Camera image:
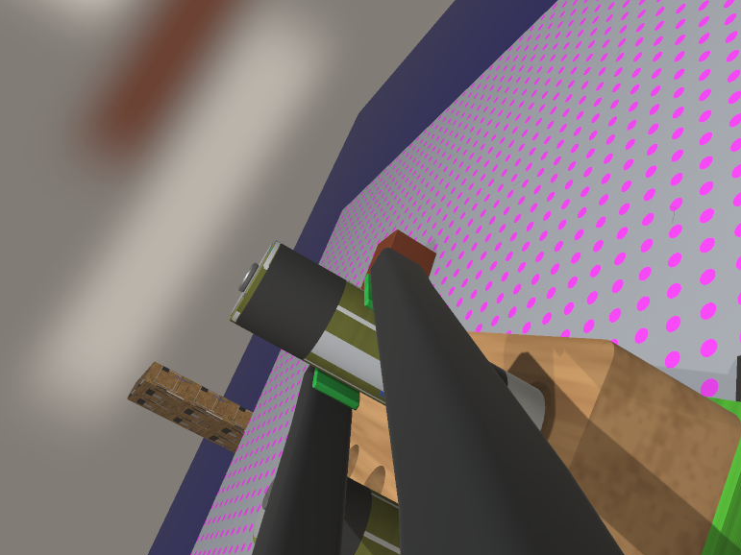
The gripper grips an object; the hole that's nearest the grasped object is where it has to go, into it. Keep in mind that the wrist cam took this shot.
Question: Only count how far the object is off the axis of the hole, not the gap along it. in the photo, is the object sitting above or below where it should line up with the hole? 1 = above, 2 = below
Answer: 2

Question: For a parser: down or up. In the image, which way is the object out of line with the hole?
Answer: down

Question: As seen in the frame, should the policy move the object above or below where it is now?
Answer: Above

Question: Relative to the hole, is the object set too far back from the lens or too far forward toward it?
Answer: Too far forward toward the lens, 4.2 mm.
